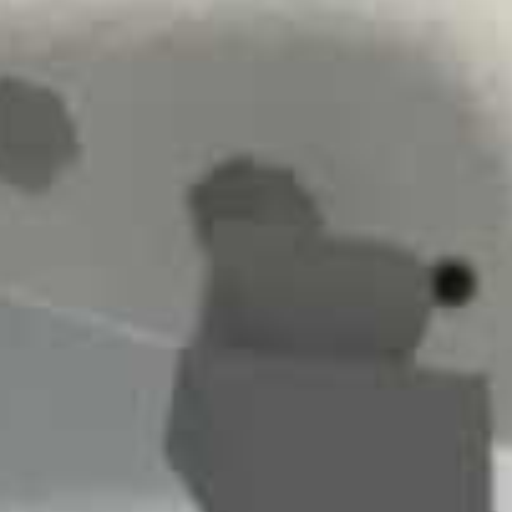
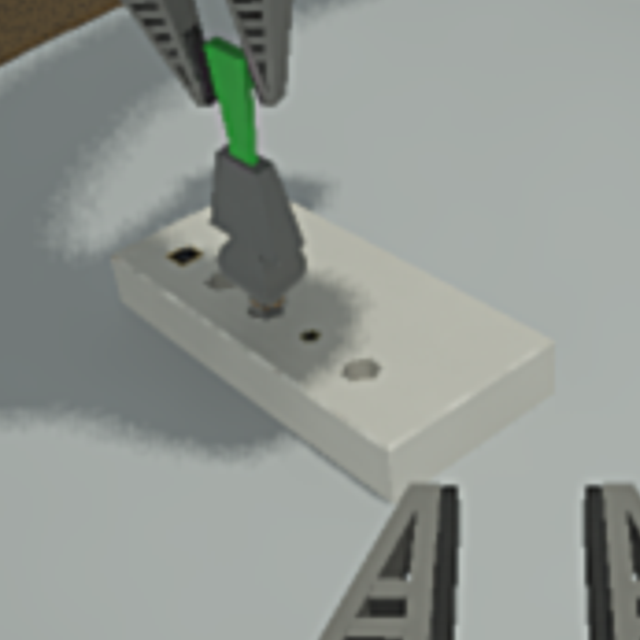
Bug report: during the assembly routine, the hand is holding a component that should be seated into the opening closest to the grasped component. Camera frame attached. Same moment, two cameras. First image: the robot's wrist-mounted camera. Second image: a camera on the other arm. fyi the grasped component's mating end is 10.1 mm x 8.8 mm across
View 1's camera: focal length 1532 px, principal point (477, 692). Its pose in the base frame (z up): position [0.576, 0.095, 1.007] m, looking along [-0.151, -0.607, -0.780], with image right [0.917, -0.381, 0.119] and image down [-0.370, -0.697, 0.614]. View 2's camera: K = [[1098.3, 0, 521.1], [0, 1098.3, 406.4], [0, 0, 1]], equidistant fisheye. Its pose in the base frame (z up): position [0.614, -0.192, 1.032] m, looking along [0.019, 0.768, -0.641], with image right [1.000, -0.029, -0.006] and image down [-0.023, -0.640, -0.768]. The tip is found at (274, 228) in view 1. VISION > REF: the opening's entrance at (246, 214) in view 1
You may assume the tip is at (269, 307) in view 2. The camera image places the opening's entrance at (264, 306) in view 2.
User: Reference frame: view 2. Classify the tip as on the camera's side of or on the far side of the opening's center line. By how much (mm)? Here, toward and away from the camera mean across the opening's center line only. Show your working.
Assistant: View 2: tip at (269, 307), opening at (264, 306)
View 1: tip at (274, 228), opening at (246, 214)
Let g be the gap along the axis, d the offset away from view 2's camera, and s the offset to the right in view 2
s ≈ 1.3 mm
In view 2 it looks -0.4 mm out along the axis: 0.84 g + 0.55 d = -0.4
In view 1 it looks 1.2 mm out along the axis: 0.36 g - 0.69 d - 0.63 s = 1.2
Solving: g = 1.1 mm, d = -2.4 mm
So: Camera's side, 2.4 mm
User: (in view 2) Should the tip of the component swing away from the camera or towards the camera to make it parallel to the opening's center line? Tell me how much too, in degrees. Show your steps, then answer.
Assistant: Tip at (269, 307)
50 mm back along its center line: (245, 162)
If it were straight, that would be at (243, 138)
The difference has a component of 19.7 px towards the camera
At about 1.77 px/mm, that's 19.7 / 1.77 = 11.1 mm
Its back end leans asin(11.1 / 50) = 13° that way, so its tip points away from the camera
So: Towards, 13°
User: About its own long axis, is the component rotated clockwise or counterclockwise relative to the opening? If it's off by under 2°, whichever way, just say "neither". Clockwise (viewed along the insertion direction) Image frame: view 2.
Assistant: Counterclockwise
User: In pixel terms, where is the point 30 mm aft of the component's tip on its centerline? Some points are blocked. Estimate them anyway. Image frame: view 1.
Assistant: (335, 436)
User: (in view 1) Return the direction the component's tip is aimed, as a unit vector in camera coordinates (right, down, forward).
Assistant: [-0.24, -0.73, 0.64]
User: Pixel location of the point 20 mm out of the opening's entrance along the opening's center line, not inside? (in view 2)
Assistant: (254, 243)
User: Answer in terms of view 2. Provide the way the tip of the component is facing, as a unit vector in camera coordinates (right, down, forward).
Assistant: [-0.05, 0.61, 0.79]
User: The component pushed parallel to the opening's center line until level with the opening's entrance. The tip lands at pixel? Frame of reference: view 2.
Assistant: (270, 310)
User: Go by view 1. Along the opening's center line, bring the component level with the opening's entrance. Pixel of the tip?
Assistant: (274, 224)
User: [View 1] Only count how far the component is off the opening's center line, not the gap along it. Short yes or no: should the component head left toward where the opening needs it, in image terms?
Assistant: Yes
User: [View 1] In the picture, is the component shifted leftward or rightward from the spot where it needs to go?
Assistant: It's shifted rightward.
